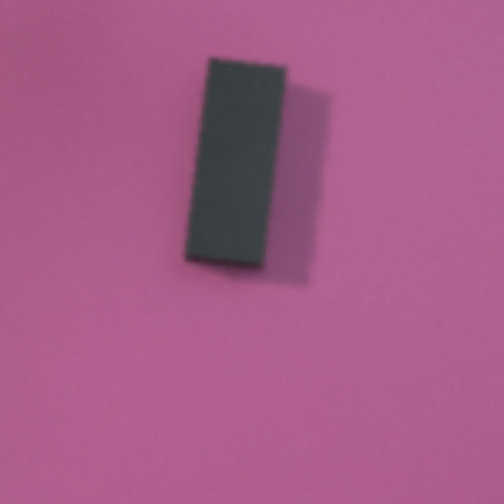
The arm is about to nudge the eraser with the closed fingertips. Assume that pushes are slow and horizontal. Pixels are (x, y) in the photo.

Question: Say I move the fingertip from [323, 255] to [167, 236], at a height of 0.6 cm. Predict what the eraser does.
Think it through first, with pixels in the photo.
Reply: In the photo, it goes mostly left.
The center of mass is at [235, 165].
The push's line passes below the center of mass.
Pushing left, below the center of mass, turns it clockwise.
Answer: It slides, and turns clockwise by about 55° (seen from above).
